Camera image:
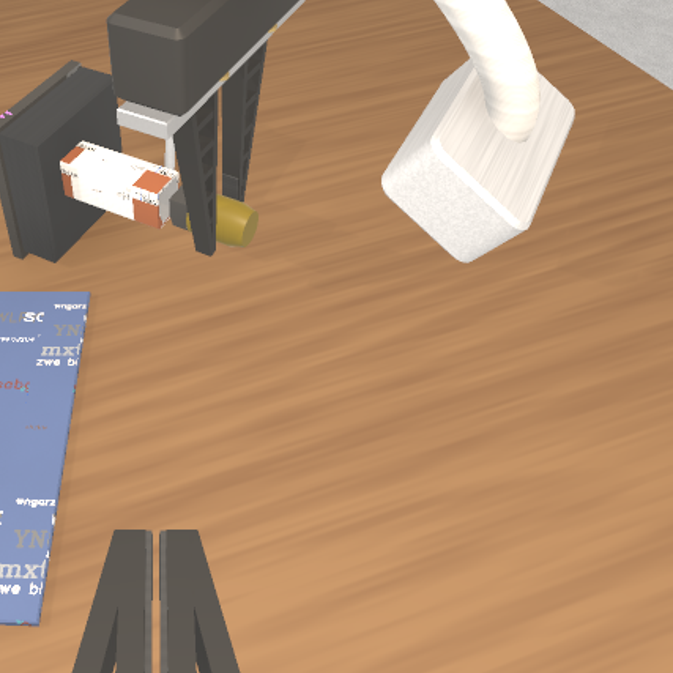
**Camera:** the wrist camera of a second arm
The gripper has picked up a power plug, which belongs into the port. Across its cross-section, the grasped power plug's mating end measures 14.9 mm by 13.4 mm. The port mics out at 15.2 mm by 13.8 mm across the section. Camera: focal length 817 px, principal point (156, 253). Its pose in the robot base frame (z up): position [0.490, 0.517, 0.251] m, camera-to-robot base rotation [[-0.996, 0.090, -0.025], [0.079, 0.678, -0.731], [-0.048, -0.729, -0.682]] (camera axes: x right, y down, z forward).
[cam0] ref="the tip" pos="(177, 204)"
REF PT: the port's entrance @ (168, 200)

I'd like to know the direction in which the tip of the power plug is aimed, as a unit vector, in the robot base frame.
[0.81, -0.59, 0.00]

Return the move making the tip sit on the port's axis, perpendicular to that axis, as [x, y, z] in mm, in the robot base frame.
[-0.1, -0.1, 0.0]

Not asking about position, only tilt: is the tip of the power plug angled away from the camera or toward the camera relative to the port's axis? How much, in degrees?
0°
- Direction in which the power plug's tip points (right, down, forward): [-0.85, -0.33, 0.41]
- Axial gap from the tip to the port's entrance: 4.3 mm
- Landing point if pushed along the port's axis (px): (168, 200)
